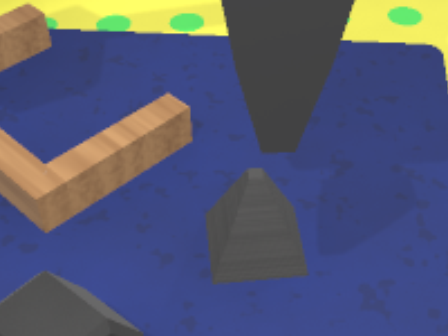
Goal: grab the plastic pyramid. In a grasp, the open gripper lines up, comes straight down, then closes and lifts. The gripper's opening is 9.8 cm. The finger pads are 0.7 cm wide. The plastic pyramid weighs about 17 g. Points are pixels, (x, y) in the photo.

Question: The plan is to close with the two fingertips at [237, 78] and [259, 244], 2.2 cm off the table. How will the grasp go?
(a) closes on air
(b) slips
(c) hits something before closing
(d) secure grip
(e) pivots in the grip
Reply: d
